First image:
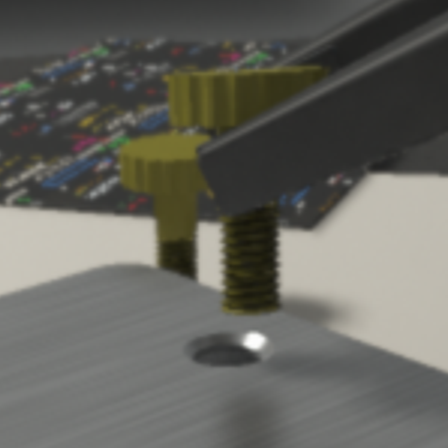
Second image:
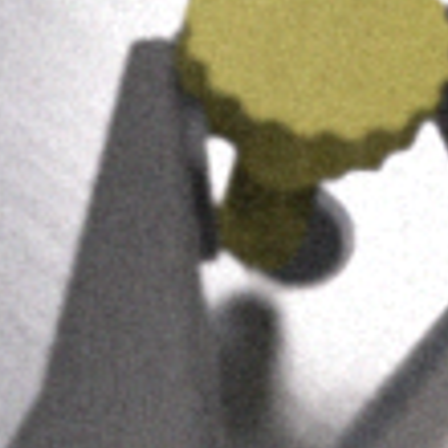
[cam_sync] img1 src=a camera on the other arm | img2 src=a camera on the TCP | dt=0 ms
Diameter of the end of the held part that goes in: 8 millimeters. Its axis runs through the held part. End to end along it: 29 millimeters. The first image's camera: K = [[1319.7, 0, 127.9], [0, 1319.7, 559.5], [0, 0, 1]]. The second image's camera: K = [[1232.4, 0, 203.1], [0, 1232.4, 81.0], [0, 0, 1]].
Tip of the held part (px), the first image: (251, 309)
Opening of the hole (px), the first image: (228, 349)
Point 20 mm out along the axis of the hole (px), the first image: (227, 199)
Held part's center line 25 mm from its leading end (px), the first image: (248, 103)
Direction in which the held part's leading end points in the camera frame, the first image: [0.05, 0.93, 0.36]
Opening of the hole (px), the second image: (293, 234)
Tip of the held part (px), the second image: (257, 232)
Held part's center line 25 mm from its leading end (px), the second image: (311, 55)
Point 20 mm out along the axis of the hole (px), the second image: (297, 115)
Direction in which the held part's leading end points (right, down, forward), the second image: [-0.12, 0.60, 0.79]
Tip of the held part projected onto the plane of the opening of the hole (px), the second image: (257, 268)
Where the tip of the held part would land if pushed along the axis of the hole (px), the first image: (250, 359)
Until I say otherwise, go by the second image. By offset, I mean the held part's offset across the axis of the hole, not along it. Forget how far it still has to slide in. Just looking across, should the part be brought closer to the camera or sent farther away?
farther away
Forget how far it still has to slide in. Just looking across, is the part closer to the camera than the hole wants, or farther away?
closer
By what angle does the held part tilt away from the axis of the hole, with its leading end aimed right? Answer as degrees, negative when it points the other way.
-9
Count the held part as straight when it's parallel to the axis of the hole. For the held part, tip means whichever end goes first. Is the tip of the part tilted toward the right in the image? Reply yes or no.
no
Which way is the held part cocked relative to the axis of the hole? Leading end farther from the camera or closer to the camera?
Closer
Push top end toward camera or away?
toward
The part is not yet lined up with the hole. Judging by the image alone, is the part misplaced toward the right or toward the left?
Toward the left
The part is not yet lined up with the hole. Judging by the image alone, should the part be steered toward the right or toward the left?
Toward the right
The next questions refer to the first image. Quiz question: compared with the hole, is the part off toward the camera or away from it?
Toward it
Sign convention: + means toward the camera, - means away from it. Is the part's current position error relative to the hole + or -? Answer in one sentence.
The error is +.
